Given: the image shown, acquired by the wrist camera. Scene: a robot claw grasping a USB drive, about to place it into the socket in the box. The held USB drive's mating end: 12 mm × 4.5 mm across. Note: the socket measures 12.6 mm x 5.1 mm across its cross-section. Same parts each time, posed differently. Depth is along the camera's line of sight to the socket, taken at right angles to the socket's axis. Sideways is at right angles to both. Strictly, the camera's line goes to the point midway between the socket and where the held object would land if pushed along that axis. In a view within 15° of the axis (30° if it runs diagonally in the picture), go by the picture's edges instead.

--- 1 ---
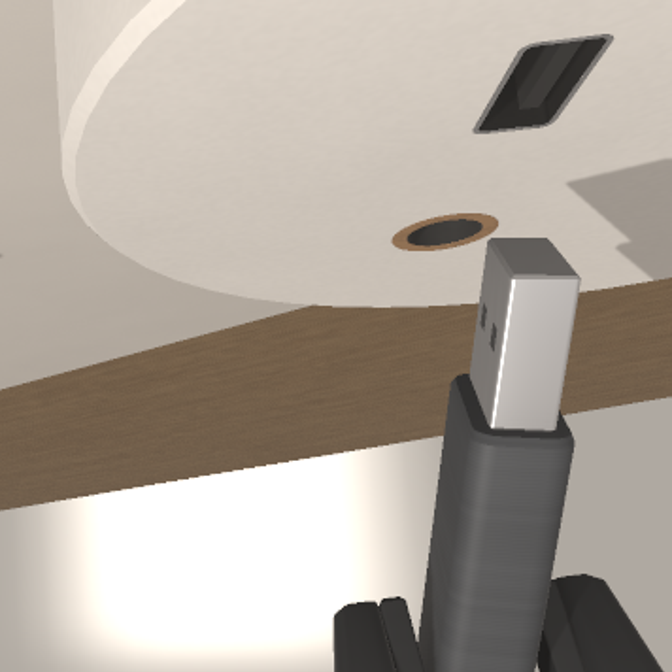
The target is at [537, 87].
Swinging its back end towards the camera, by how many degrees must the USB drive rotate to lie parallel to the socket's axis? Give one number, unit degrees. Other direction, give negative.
32

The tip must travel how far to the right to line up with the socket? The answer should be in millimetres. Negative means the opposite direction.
1.9

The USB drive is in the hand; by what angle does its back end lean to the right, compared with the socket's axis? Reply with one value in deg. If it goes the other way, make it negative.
-14

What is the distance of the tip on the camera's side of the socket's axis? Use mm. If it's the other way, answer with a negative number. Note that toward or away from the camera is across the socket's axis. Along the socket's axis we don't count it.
-5.9

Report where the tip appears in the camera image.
[531, 255]

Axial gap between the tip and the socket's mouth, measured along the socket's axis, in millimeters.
10.5 mm

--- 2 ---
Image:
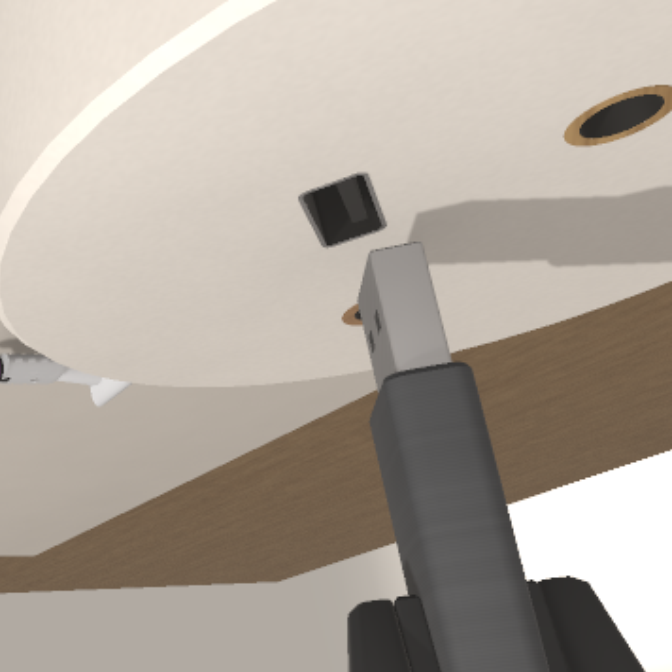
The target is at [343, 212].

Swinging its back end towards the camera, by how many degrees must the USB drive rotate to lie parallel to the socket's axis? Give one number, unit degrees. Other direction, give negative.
0

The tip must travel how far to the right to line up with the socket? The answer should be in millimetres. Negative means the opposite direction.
-2.1

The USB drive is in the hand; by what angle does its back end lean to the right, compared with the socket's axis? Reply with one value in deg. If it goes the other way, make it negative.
-3

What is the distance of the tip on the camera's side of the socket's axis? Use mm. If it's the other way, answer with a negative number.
-7.9

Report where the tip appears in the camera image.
[387, 271]

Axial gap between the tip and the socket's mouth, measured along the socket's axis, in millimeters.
3.6 mm

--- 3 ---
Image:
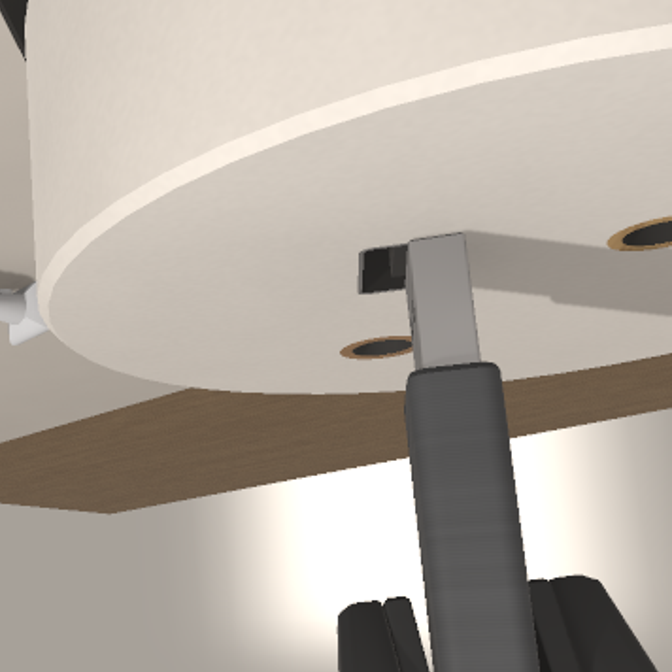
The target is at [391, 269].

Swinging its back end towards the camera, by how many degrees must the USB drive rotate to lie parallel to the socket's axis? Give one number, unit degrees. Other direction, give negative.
0

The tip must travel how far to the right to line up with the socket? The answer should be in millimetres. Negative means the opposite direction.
-3.5

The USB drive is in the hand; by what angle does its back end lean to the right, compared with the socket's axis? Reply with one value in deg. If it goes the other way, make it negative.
0

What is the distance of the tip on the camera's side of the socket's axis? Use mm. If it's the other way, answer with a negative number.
1.8

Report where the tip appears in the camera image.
[433, 258]

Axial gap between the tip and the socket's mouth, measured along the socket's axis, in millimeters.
0.2 mm

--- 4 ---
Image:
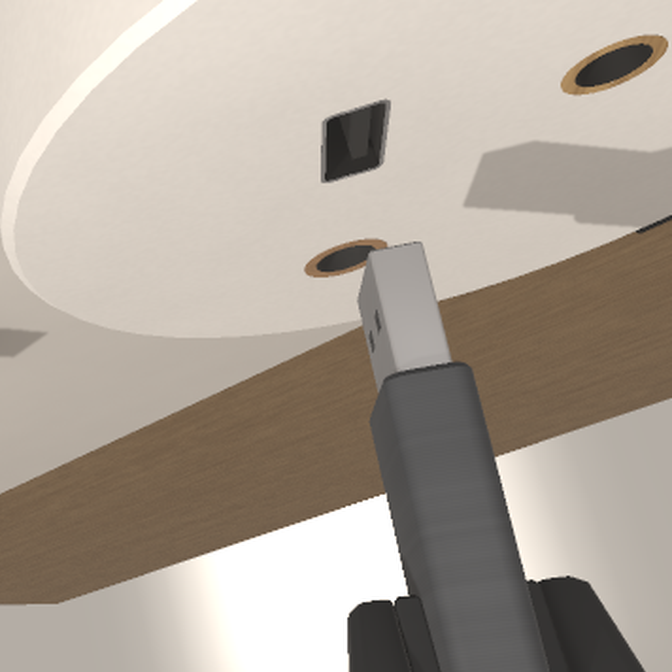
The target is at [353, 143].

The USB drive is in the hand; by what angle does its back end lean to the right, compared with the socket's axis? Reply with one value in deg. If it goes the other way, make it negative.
-3

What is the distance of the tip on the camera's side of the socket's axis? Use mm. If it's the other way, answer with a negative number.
-4.6

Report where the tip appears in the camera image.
[387, 271]

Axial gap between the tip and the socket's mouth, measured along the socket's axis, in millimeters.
11.3 mm
